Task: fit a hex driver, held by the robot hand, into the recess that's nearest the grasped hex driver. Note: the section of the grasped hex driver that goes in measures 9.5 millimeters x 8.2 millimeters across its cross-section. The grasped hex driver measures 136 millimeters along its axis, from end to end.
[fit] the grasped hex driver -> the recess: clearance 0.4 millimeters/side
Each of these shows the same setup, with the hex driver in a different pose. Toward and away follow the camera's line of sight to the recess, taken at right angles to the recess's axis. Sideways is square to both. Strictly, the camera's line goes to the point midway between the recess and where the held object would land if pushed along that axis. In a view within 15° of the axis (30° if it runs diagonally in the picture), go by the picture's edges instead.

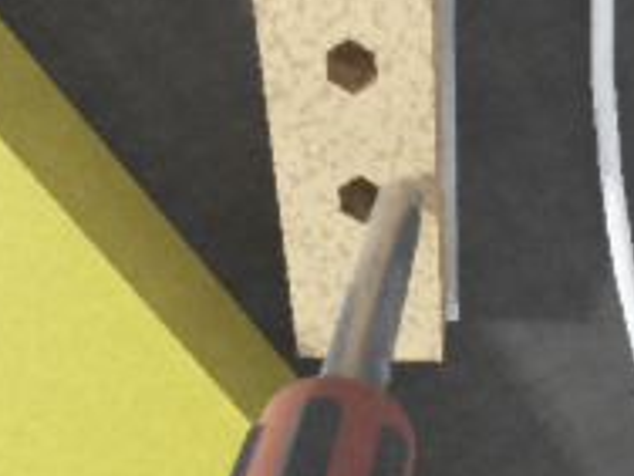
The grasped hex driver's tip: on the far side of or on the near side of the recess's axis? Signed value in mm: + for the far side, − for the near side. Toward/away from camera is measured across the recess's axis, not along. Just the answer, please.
-3.8
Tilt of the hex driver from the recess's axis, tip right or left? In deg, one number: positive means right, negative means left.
1.3
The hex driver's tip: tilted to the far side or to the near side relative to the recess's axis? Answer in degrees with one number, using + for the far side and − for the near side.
4.1
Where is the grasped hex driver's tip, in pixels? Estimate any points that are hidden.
(401, 199)
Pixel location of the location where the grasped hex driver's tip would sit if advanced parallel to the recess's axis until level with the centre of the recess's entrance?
(402, 193)

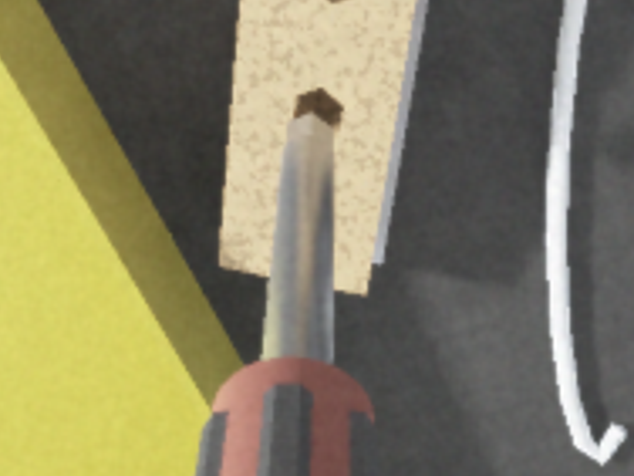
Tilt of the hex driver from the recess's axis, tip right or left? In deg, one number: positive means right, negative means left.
-6.1
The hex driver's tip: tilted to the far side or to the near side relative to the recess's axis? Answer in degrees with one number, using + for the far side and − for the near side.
-1.9
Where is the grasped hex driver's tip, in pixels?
(309, 136)
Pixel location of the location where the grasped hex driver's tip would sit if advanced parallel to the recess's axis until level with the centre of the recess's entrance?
(316, 113)

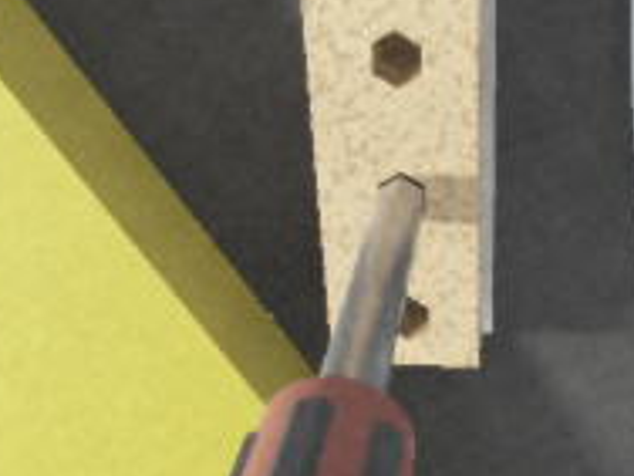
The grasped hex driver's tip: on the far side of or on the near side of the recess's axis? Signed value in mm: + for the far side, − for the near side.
0.0
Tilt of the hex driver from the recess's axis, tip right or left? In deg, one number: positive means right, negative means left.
0.0
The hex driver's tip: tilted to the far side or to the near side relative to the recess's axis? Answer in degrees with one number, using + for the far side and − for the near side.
0.0
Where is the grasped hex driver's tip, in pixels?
(401, 199)
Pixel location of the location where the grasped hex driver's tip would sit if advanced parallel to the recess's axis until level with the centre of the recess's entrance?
(402, 197)

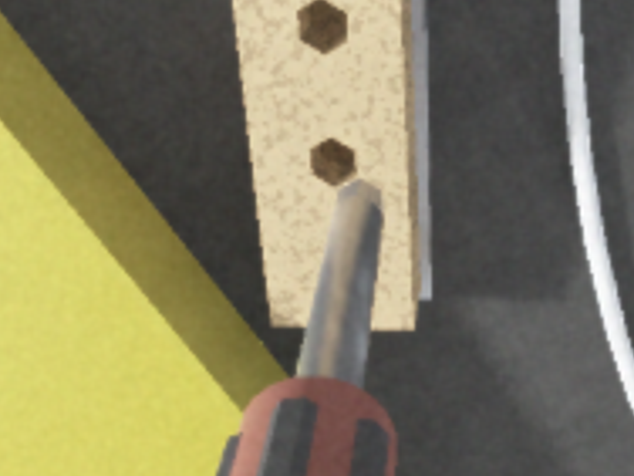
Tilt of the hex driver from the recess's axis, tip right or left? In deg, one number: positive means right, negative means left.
-3.2
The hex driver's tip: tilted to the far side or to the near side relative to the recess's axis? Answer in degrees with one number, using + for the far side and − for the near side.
1.5
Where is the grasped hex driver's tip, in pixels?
(361, 200)
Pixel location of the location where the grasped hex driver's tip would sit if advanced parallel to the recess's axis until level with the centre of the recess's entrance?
(369, 178)

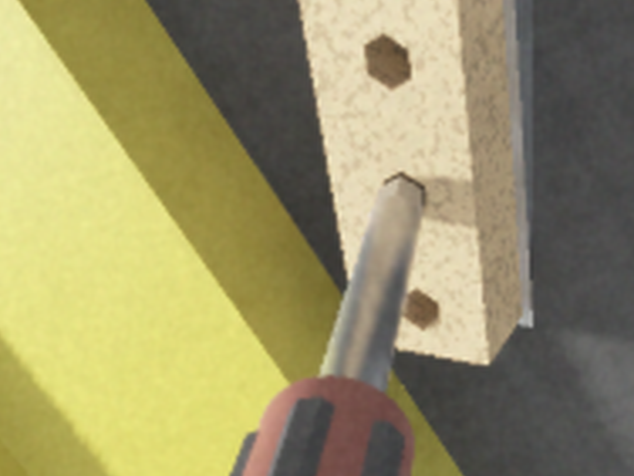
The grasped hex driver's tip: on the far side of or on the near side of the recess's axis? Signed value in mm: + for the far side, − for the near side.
0.0
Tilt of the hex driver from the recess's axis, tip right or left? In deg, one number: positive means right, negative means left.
-10.7
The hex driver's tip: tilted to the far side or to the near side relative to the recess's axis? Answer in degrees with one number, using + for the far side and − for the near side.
18.6
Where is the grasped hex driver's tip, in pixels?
(401, 199)
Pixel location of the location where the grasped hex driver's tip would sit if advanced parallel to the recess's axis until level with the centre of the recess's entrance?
(405, 196)

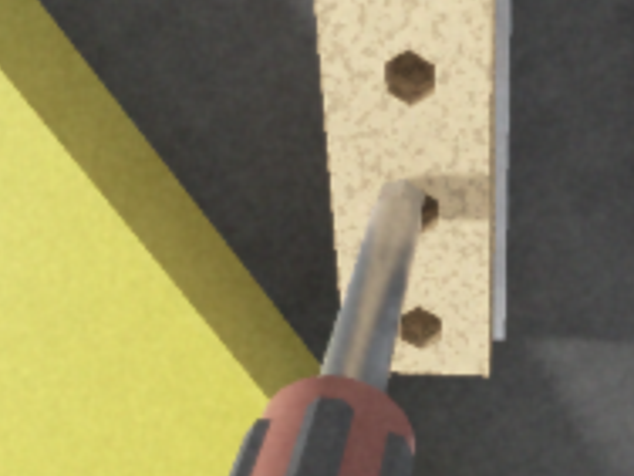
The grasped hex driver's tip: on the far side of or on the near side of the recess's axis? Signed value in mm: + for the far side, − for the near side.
-2.4
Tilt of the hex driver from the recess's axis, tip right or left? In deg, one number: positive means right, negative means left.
-0.7
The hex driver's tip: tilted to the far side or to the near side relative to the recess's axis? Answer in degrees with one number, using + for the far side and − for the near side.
2.0
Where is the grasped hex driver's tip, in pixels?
(401, 199)
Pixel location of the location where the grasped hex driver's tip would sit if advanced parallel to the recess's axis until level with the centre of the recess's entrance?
(402, 195)

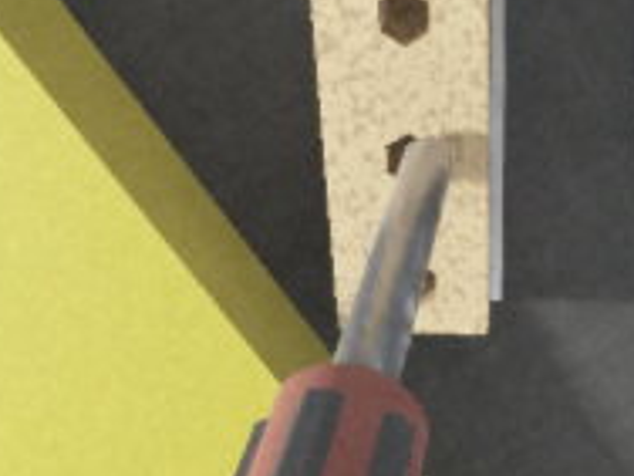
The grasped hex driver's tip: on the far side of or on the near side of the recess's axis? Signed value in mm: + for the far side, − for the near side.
-2.4
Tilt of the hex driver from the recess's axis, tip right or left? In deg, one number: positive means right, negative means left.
1.1
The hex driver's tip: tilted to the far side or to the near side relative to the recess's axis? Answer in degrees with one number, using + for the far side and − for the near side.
-3.9
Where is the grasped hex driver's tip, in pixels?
(429, 156)
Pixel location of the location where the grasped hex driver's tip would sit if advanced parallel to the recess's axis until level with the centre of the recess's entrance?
(430, 154)

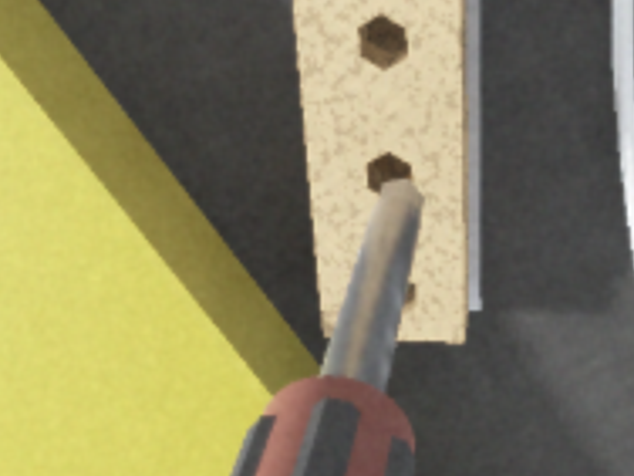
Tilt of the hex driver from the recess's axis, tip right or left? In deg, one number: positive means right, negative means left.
-0.4
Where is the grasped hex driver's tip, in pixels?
(401, 199)
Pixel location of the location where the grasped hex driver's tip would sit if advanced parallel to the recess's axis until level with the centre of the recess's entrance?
(407, 178)
